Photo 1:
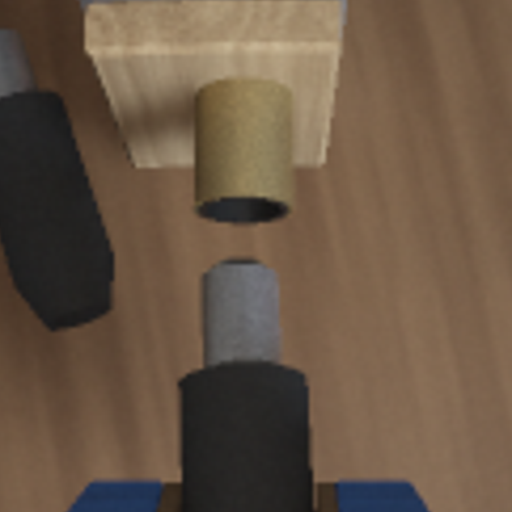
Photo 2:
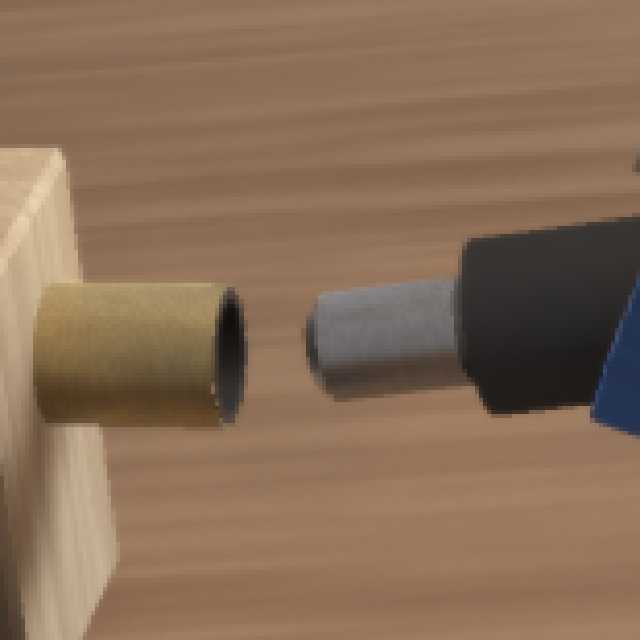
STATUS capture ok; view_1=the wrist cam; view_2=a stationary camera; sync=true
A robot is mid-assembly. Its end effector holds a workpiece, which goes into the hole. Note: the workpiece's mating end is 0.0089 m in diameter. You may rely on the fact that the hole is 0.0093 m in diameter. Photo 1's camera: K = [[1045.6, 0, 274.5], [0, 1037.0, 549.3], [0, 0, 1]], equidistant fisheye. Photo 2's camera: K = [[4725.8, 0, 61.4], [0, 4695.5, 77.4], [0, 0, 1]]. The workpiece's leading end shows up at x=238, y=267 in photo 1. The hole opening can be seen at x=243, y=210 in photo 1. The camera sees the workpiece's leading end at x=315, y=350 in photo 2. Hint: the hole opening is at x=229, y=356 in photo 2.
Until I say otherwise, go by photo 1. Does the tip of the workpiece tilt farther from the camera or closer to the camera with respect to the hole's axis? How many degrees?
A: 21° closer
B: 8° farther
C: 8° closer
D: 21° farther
B
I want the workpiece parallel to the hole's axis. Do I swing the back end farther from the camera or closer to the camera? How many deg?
8° farther
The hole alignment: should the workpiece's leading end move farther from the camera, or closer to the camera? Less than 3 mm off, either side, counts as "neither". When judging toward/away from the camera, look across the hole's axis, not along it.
neither
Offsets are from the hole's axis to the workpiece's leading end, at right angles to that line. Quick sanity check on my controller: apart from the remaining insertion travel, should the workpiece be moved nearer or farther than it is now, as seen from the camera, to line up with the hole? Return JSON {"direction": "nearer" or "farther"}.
{"direction": "farther"}
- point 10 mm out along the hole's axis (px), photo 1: x=243, y=291
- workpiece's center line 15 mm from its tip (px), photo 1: x=243, y=390
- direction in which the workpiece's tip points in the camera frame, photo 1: [-0.04, -0.99, 0.11]
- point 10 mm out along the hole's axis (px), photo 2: x=349, y=358
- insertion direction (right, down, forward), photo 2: [-0.96, 0.00, 0.28]
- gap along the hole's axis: 7.4 mm
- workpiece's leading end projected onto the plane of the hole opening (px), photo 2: x=227, y=348
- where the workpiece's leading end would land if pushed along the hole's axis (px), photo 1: x=239, y=208
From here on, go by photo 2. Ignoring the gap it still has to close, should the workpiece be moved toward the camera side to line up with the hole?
No
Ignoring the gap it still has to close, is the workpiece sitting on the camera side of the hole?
Yes
